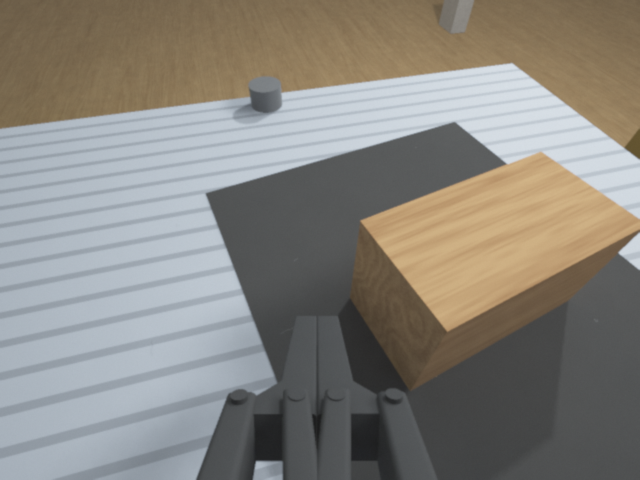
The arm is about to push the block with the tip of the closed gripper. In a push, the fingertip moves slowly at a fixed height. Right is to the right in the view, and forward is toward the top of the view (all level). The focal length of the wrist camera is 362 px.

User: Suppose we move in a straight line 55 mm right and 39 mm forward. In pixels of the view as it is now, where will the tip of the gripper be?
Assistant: [432, 257]

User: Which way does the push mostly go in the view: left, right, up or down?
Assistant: right

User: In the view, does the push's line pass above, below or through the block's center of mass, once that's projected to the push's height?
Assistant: Above it

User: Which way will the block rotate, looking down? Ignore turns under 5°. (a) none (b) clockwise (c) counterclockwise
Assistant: b

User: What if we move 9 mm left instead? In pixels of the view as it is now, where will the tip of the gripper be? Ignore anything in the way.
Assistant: [295, 332]

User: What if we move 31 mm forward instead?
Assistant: [317, 270]

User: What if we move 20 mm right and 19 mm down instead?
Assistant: [360, 350]

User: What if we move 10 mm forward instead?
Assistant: [316, 310]
